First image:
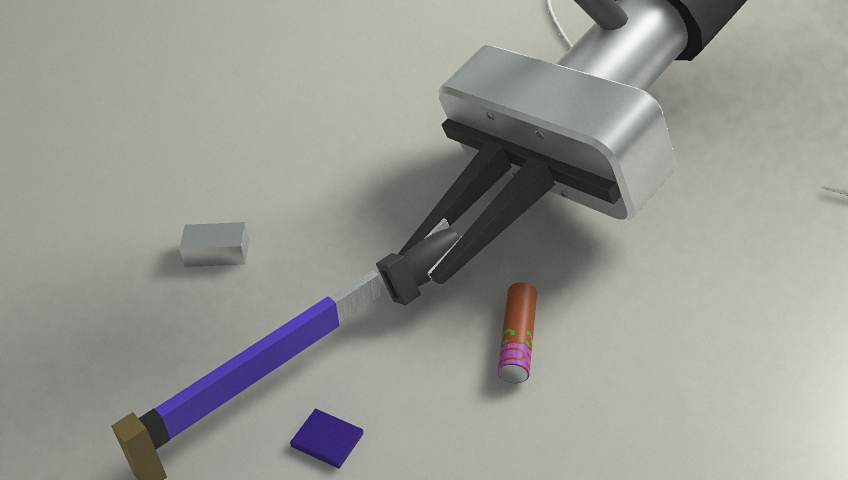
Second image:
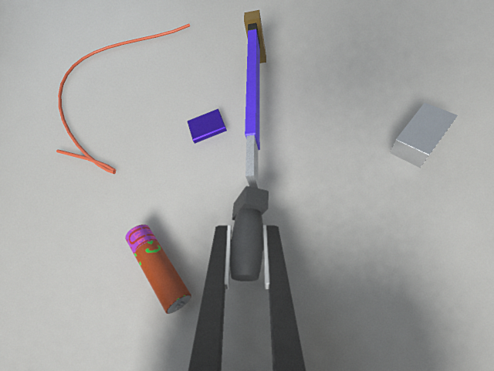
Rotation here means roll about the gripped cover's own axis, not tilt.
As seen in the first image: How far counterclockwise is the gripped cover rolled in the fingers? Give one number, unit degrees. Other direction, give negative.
18.9
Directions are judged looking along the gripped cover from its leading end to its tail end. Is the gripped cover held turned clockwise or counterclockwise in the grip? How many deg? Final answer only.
18.9 degrees counterclockwise
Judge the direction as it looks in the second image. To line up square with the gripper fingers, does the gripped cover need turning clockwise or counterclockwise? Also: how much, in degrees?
18.9 degrees counterclockwise
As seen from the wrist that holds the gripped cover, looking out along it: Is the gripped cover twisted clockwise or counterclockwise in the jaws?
clockwise
